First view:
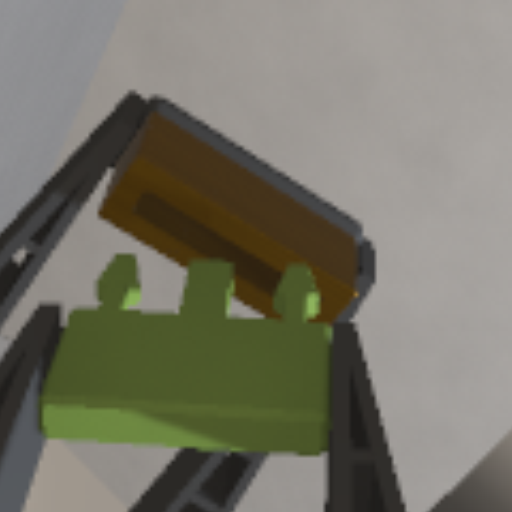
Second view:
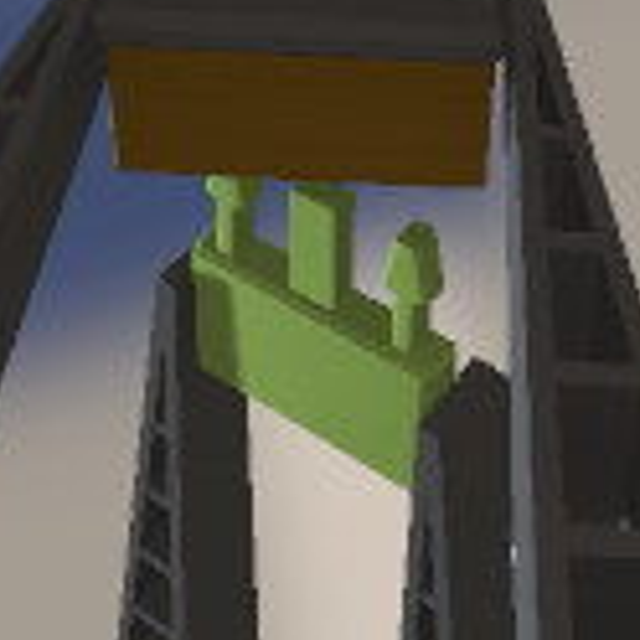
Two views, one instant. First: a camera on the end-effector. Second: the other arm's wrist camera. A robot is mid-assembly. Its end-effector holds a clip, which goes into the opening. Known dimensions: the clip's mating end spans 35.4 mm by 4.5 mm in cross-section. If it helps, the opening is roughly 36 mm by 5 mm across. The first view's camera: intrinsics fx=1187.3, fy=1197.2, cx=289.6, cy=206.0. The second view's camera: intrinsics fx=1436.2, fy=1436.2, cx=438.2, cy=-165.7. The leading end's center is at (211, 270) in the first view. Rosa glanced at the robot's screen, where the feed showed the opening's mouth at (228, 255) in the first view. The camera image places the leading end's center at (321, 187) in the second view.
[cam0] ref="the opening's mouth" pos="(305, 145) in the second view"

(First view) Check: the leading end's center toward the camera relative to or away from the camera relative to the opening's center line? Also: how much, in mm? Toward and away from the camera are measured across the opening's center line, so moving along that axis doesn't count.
0.0 mm
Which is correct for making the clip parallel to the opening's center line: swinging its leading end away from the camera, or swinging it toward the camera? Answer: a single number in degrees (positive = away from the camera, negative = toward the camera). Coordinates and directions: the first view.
0
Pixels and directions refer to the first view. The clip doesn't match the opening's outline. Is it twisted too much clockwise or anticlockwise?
anticlockwise
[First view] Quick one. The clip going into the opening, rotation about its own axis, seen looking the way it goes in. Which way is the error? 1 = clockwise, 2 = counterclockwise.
2
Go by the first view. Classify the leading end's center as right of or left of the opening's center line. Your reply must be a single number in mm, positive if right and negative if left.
-2.3
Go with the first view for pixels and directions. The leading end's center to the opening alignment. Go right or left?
Right
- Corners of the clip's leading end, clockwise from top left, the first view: (115, 252), (309, 265), (307, 288), (115, 276)
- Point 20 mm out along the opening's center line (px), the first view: (217, 321)
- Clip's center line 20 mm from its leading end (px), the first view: (199, 340)
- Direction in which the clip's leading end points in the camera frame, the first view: [0.04, -0.47, 0.88]
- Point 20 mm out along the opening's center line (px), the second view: (305, 265)
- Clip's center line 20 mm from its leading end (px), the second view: (320, 303)
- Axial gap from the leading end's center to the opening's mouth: 5.8 mm
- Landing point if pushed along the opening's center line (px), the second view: (322, 151)
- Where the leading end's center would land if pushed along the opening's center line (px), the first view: (215, 252)
